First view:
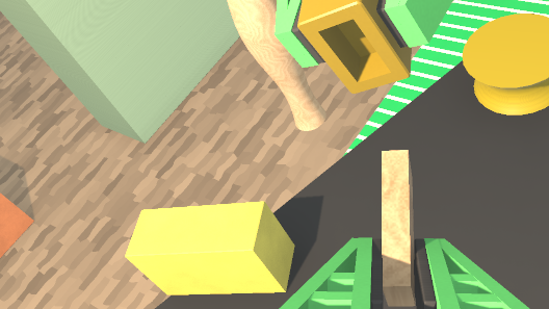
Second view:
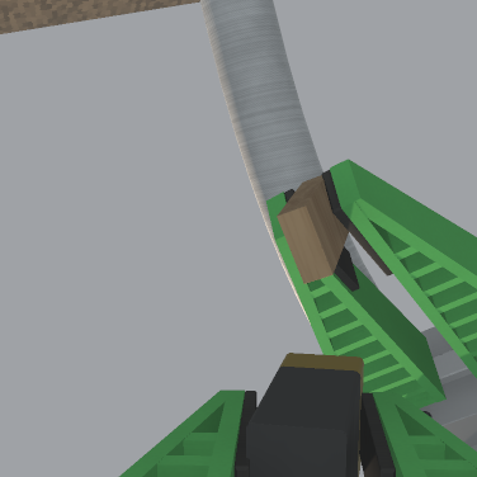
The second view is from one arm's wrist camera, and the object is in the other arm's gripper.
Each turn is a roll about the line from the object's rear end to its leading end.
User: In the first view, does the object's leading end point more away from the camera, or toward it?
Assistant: Away
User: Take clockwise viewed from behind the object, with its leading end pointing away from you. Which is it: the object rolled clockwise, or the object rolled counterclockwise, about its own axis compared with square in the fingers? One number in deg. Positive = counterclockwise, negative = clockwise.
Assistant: 7
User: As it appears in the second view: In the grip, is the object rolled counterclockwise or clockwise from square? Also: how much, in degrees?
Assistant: Clockwise, 7 degrees
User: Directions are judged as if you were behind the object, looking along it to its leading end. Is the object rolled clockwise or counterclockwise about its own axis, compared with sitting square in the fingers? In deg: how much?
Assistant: Counterclockwise, 7 degrees
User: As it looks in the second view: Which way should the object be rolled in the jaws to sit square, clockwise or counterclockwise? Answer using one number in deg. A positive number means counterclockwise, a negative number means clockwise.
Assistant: 7
